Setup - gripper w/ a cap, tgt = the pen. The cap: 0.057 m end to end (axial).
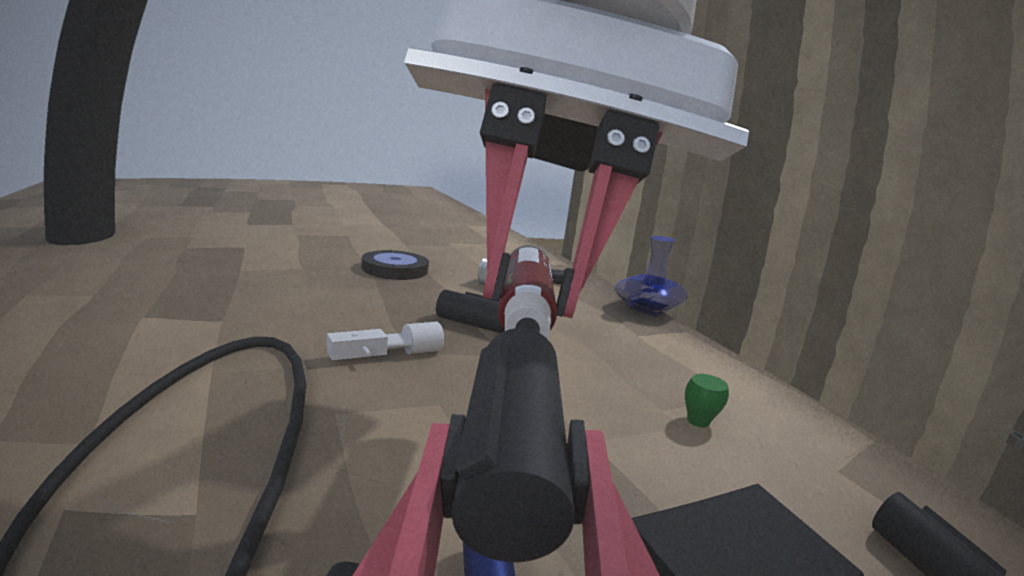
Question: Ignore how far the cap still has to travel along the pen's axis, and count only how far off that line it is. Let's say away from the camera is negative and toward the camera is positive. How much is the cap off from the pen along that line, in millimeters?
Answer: -1.1 mm
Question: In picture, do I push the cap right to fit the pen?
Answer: Yes
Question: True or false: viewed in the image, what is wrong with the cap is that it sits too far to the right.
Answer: False
